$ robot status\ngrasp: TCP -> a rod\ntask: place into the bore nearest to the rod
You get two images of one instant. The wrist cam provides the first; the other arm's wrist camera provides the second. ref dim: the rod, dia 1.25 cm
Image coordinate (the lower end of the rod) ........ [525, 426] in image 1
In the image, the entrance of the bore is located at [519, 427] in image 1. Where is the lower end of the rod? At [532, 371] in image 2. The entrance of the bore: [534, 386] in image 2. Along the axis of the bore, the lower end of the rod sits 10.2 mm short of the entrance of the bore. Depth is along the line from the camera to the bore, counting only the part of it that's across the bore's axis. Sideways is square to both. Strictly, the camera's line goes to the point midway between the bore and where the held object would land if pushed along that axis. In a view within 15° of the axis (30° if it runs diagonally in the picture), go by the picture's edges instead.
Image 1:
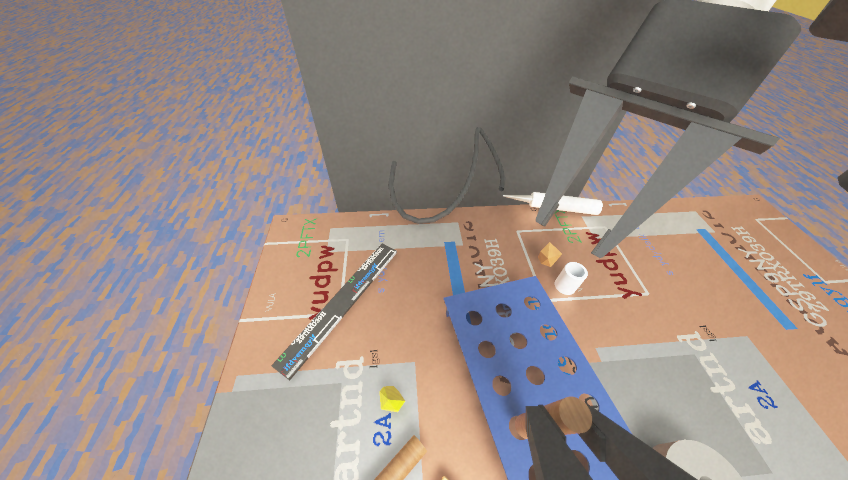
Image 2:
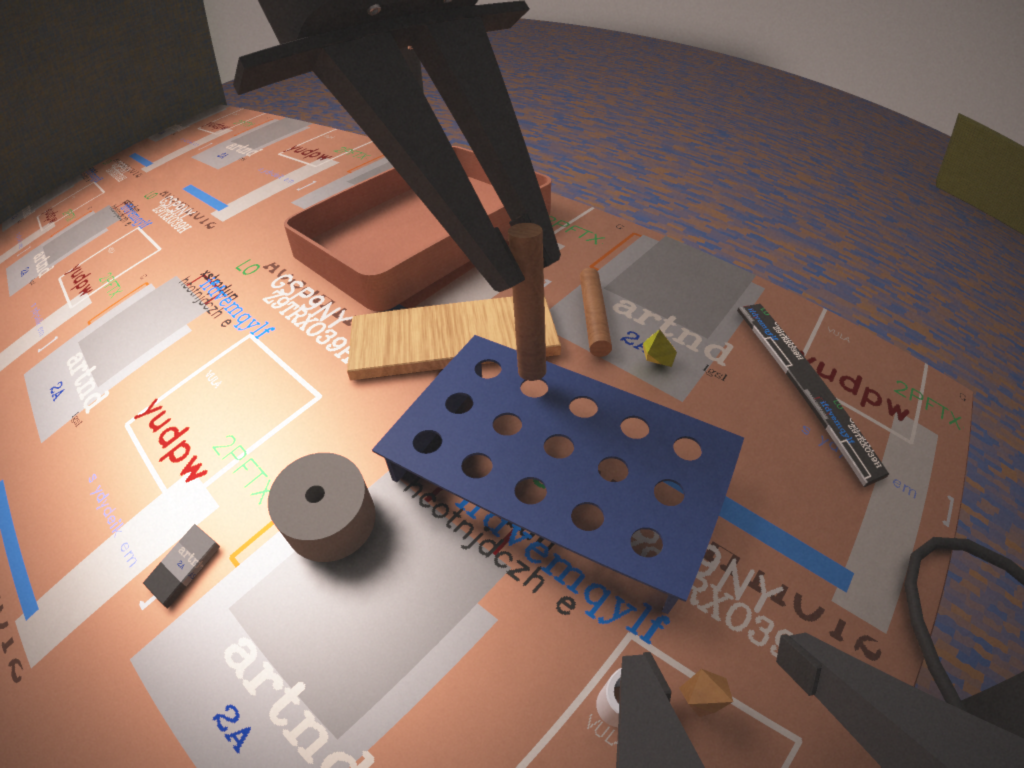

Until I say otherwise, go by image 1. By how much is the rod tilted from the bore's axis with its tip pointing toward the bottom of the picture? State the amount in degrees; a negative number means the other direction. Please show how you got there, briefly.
Tip at [525, 426]
50 mm back along its center line: [557, 418]
If it were straight, that would be at [557, 408]
The difference has a component of 8.8 px toward the bottom of the picture
At about 2.77 px/mm, that's 8.8 / 2.77 = 3.2 mm
Its back end leans asin(3.2 / 50) = 4° that way, so its tip points toward the top of the picture
=> -4

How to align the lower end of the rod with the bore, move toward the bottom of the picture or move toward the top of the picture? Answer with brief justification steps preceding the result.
Tip at [525, 426], bore at [519, 427]
Gap along the axis ≈ 10.2 mm
Pushed straight in, it lands at [520, 428]
Its miss has a component of 1.9 px toward the bottom of the picture
Scale that way ≈ 2.02 px/mm
Offset = 1.9 / 2.02 = 0.9 mm
=> up

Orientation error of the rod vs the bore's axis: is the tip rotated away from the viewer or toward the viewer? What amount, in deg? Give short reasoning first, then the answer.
If it were straight, the rod would be seen about 19° from end-on
It's seen about 17° from end-on
Its back end leans 19 - 17 = 2° toward the viewer, so its tip points away from the viewer
=> away, 2 degrees
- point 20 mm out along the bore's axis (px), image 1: [529, 421]
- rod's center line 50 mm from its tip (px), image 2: [527, 273]
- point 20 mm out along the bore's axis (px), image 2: [534, 355]
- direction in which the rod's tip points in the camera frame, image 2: [0.07, 0.73, 0.68]
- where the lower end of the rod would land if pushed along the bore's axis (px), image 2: [532, 387]
